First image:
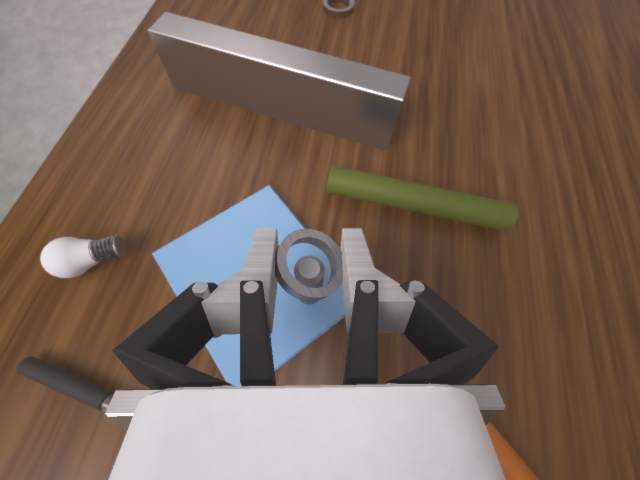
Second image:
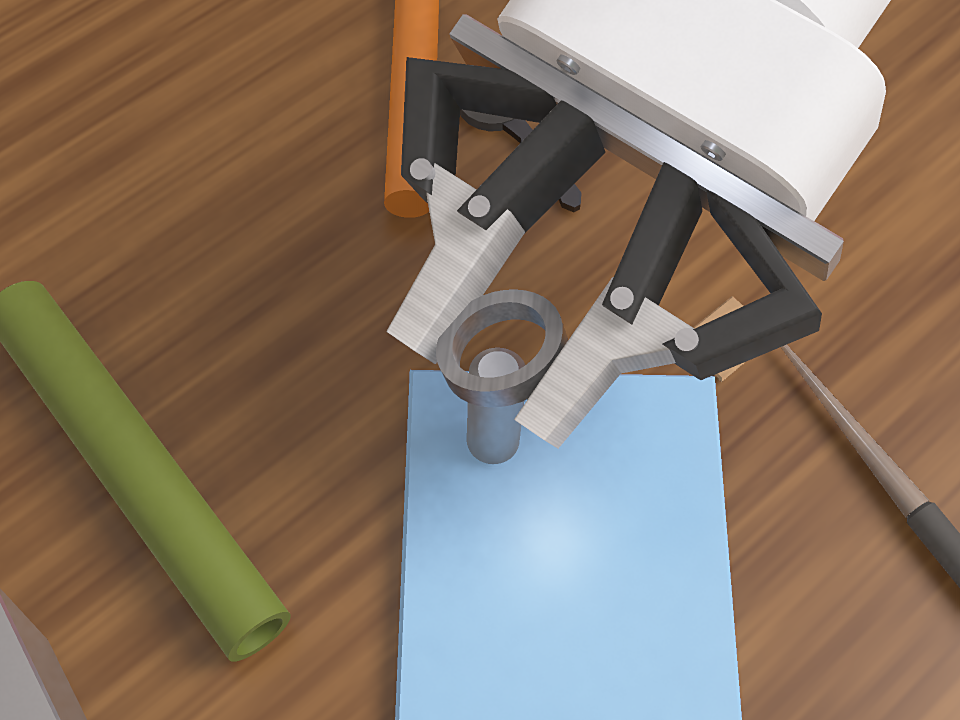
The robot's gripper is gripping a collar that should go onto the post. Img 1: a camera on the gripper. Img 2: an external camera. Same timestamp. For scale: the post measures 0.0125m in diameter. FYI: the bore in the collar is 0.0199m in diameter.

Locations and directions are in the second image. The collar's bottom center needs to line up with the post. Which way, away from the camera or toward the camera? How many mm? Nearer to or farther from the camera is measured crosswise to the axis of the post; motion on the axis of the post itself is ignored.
toward, 0.6 mm
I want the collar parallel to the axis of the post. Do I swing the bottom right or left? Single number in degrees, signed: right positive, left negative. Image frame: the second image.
-18
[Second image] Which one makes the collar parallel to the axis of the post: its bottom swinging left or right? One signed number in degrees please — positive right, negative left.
-18
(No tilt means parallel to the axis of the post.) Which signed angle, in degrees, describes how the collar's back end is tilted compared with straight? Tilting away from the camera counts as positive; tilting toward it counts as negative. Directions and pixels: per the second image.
+11°
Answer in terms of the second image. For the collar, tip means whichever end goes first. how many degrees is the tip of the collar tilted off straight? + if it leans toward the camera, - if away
+11°
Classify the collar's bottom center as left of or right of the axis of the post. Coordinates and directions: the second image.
right
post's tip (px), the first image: (309, 268)
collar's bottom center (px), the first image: (307, 266)
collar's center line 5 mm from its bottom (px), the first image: (312, 262)
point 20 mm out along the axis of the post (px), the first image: (309, 248)
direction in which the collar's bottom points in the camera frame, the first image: [-0.39, 0.41, 0.83]
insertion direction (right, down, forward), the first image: [-0.03, 0.42, 0.91]
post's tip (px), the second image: (498, 369)
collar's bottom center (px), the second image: (505, 356)
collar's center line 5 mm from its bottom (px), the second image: (499, 341)
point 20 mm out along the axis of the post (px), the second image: (501, 322)
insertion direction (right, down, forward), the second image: [-0.02, 0.47, 0.88]
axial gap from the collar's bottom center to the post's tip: 4.9 mm
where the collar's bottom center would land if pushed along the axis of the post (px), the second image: (504, 367)
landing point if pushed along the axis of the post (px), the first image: (307, 271)
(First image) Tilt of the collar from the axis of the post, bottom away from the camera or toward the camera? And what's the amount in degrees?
toward, 1 deg
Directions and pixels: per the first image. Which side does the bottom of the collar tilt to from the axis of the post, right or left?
left
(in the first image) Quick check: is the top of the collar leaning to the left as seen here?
No.
